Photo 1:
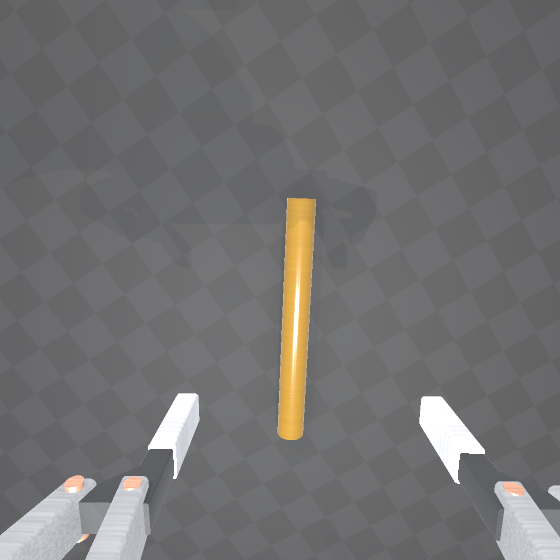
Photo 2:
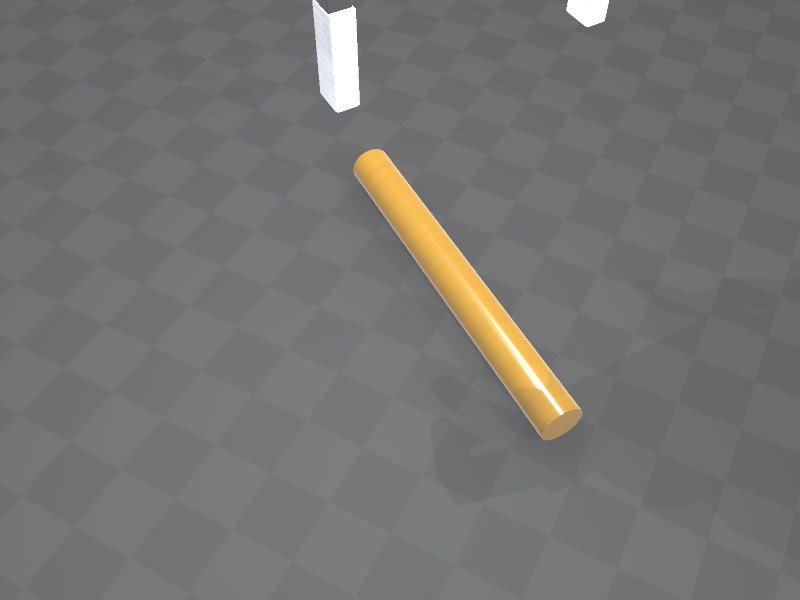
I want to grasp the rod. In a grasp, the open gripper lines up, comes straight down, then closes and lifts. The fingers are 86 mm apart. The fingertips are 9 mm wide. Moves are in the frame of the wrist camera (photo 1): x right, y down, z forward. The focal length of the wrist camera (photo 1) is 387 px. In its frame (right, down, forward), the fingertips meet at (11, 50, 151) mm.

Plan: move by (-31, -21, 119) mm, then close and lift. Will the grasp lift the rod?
Yes.
